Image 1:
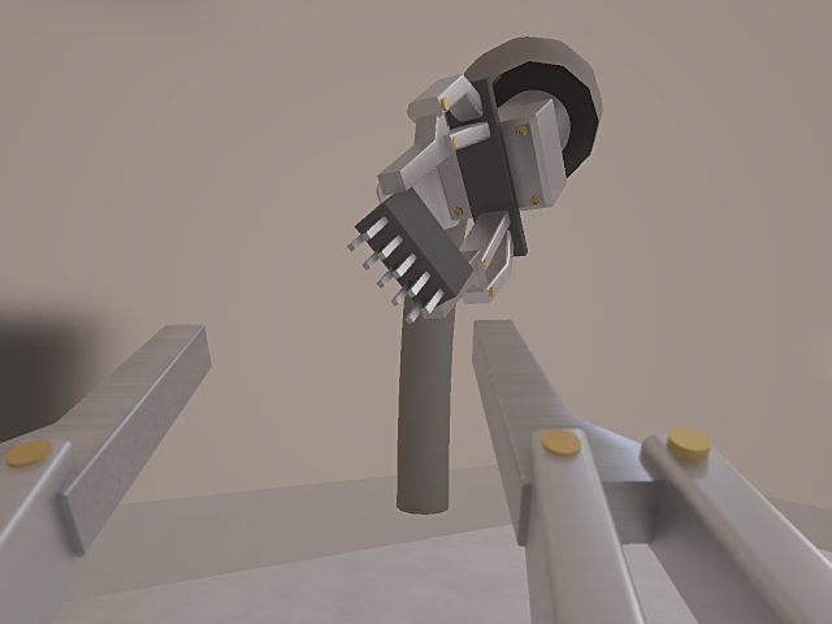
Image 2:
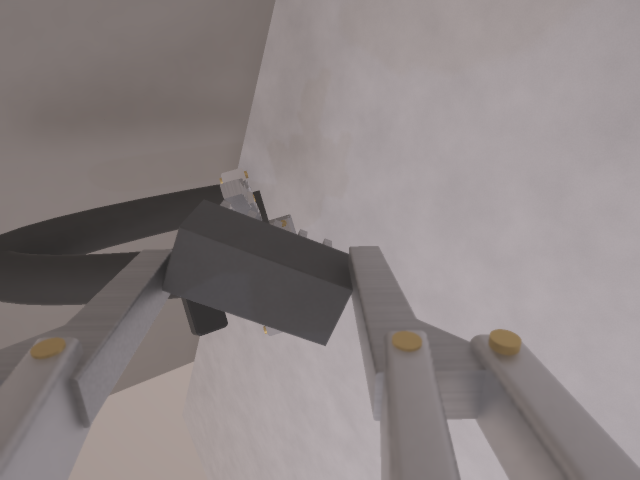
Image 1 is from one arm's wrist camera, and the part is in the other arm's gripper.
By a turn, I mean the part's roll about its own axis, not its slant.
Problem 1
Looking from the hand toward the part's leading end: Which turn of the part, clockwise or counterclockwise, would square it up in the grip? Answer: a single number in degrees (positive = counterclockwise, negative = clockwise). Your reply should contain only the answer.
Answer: +22
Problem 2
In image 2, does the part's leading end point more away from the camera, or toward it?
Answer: away
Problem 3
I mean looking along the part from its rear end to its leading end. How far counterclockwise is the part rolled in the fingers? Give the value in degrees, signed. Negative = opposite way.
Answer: -22
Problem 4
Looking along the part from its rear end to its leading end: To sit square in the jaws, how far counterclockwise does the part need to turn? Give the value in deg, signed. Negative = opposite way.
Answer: +22
